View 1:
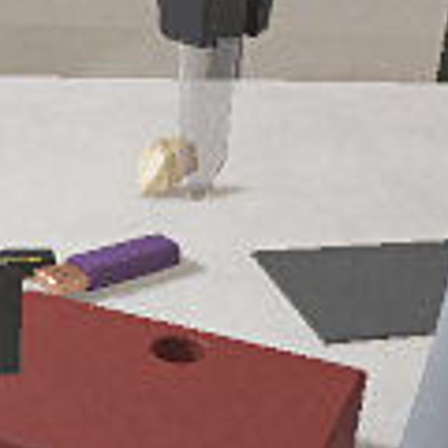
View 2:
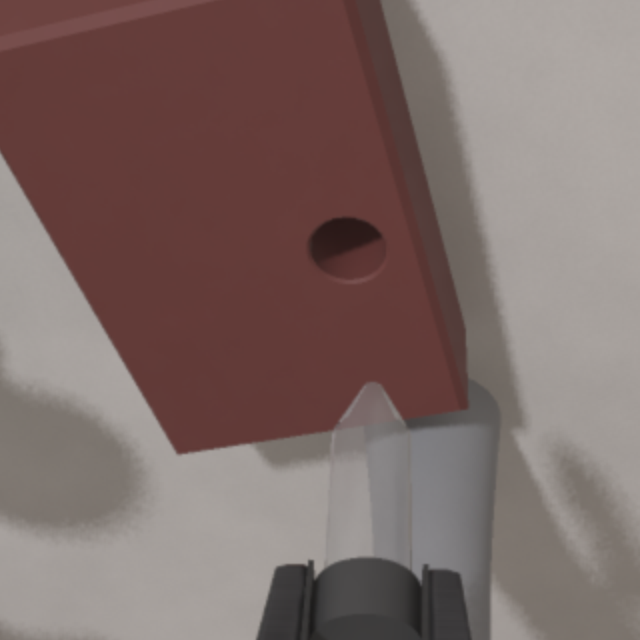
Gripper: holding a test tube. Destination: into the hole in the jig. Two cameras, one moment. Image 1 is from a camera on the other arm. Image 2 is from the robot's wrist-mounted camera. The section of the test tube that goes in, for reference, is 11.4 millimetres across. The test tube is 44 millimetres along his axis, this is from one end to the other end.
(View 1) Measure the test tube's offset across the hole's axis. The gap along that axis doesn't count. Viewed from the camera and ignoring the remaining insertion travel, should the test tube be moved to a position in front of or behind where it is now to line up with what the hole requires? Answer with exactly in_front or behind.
in_front
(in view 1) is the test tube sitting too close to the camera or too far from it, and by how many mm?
too far from the camera, 5.3 mm
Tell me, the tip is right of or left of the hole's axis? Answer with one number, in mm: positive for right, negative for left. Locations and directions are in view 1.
2.0
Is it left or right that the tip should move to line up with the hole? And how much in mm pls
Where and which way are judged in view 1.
left, 2.0 mm
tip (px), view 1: (197, 199)
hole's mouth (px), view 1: (179, 348)
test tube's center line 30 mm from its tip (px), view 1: (208, 61)
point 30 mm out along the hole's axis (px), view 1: (186, 231)
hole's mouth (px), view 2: (348, 251)
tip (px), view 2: (373, 388)
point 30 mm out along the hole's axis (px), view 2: (338, 369)
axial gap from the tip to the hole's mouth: 35.5 mm
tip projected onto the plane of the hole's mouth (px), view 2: (380, 245)
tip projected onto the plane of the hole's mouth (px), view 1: (188, 338)
